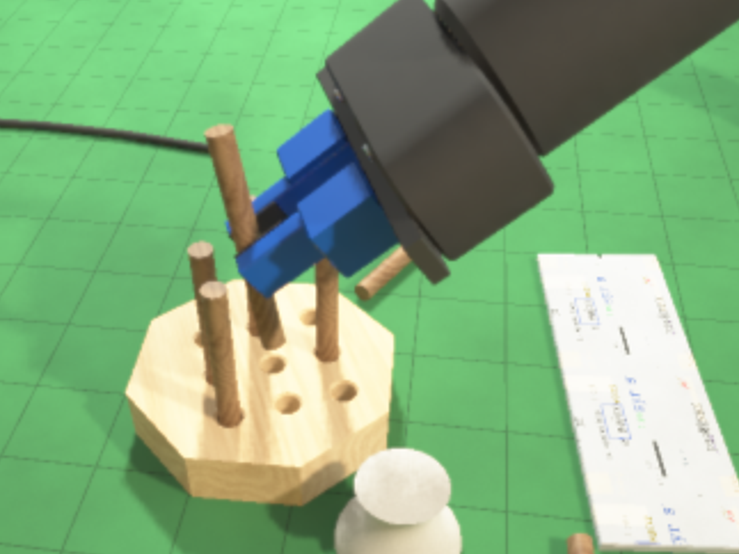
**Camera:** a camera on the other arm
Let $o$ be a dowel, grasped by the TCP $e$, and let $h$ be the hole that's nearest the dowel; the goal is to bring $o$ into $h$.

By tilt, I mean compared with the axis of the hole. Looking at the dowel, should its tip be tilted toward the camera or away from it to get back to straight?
away
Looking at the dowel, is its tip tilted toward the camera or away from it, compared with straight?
toward
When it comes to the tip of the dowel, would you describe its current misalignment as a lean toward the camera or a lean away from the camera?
Toward
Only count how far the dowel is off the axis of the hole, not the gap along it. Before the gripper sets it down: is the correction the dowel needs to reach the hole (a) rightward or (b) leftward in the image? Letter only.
a
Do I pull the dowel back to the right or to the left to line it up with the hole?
right
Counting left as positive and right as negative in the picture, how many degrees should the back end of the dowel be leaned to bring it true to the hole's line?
-8.9°
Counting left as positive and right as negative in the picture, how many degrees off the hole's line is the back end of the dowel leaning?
8.9°
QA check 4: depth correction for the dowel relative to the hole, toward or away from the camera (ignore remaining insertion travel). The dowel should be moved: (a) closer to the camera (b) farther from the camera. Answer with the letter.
b
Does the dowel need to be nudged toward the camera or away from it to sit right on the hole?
Away from it
